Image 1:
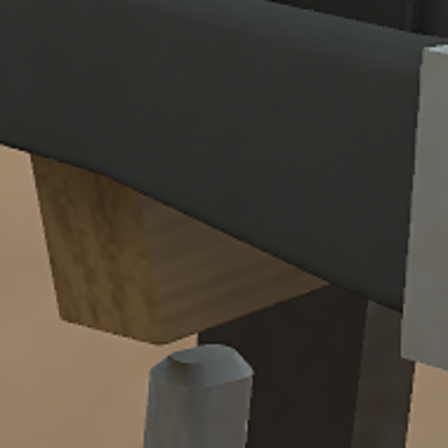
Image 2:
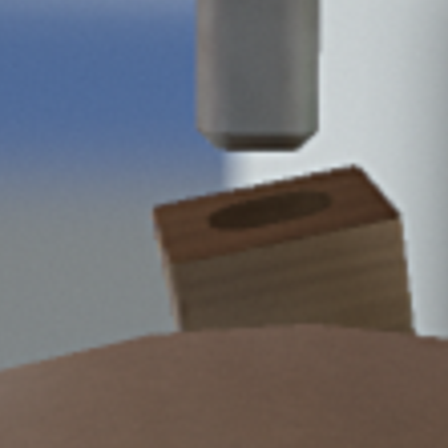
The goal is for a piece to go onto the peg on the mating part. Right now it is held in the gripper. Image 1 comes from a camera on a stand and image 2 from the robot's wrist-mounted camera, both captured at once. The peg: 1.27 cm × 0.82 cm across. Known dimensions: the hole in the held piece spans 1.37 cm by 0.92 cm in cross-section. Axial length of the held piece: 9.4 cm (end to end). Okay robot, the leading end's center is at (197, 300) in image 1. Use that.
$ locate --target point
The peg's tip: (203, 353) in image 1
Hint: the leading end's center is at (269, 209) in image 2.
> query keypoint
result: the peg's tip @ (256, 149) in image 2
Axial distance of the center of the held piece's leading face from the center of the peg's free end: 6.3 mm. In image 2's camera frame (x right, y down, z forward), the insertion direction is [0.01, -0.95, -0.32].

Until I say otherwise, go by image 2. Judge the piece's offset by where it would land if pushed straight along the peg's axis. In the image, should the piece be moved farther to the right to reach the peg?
No
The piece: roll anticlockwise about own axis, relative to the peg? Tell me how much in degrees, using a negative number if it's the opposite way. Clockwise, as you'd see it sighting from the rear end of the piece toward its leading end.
-11
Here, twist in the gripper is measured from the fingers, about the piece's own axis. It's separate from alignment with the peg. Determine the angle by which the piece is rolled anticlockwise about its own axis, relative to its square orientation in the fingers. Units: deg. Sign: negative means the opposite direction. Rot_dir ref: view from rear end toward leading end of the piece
-12
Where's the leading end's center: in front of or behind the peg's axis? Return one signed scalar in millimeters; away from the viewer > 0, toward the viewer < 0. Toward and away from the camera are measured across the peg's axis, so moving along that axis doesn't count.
0.4
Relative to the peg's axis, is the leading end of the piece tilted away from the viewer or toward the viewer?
toward
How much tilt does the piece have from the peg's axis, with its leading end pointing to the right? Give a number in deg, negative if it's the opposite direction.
-10
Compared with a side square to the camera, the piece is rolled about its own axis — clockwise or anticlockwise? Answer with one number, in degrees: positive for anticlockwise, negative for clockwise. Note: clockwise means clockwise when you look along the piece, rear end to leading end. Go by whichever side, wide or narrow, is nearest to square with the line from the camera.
-7
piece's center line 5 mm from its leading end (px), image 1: (189, 257)
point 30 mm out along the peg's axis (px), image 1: (229, 89)
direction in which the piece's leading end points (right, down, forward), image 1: [0.21, 0.95, 0.24]
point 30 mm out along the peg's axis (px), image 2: (254, 423)
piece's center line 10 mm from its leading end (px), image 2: (284, 296)
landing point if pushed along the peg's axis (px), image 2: (270, 149)
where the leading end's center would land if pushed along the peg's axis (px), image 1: (191, 355)
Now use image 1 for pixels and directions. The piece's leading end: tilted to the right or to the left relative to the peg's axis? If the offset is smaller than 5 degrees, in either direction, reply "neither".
right
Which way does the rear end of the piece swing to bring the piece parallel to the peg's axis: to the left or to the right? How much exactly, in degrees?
15 degrees right
